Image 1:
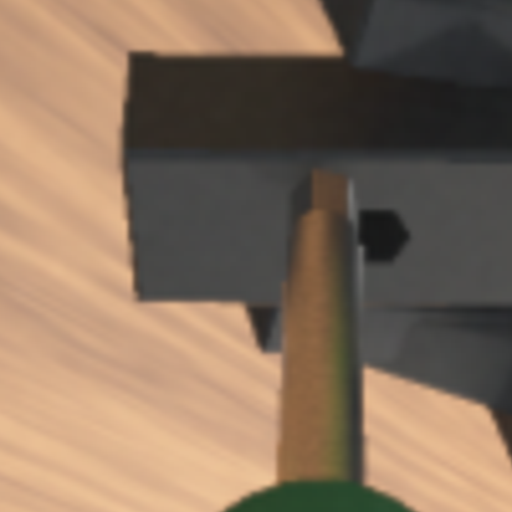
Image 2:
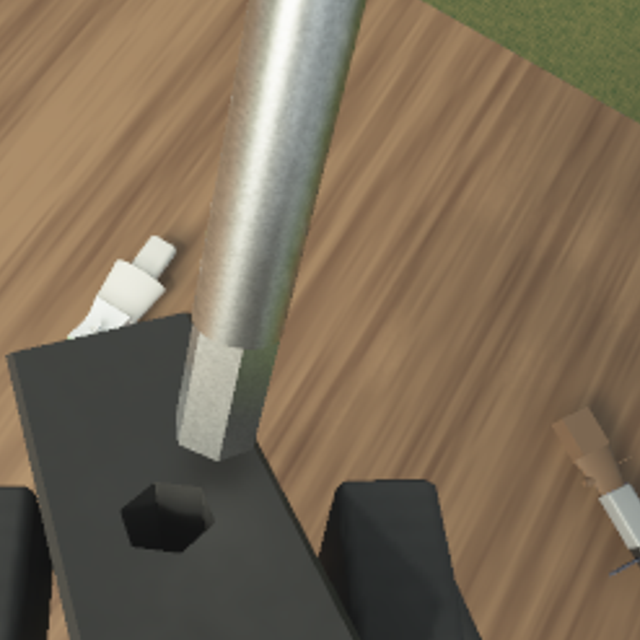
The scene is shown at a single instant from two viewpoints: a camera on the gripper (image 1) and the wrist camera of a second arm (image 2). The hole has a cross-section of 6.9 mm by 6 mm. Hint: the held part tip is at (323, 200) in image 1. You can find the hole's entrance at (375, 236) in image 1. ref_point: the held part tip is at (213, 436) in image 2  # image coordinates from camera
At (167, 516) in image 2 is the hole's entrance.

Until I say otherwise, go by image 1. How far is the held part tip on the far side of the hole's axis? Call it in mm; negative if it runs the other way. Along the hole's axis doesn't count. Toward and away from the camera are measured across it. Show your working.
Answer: Image 1: tip at (323, 200), hole at (375, 236)
Image 2: tip at (213, 436), hole at (167, 516)
Let g be the gap along the axis, d the offset away from image 1's camera, and s the offset to the right in image 1
s ≈ -4.7 mm
In image 1 it looks -3.3 mm out along the axis: 0.59 g + 0.81 d + 0.02 s = -3.3
In image 2 it looks 5.2 mm out along the axis: 0.66 g - 0.15 d - 0.74 s = 5.2
Solving: g = 1.5 mm, d = -5.0 mm
So: -5.0
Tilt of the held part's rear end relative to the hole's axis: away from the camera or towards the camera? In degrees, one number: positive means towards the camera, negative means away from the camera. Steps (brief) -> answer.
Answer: If it were straight, the held part would be seen about 35° from end-on
It's seen about 22° from end-on
Its rear end leans 35 - 22 = 13° towards the camera, so its tip points away from the camera
So: 13
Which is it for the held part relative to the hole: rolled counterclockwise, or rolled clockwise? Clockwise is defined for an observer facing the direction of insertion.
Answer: Clockwise
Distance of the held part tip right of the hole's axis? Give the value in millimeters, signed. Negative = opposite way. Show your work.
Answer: Tip at (323, 200), hole at (375, 236)
Gap along the axis ≈ 1.5 mm
Pushed straight in, it lands at (323, 189)
Its miss has a component of 50.4 px left
Scale that way ≈ 10.8 px/mm
Offset = 50.4 / 10.8 = 4.7 mm
So: -4.7
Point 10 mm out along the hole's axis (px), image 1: (377, 305)
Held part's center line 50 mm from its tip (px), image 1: (321, 480)
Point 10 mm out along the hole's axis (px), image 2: (153, 409)
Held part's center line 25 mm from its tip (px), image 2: (284, 107)
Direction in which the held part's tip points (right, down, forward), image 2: [-0.17, 0.82, 0.55]
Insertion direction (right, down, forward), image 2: [0.05, 0.78, 0.62]
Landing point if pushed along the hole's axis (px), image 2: (214, 451)
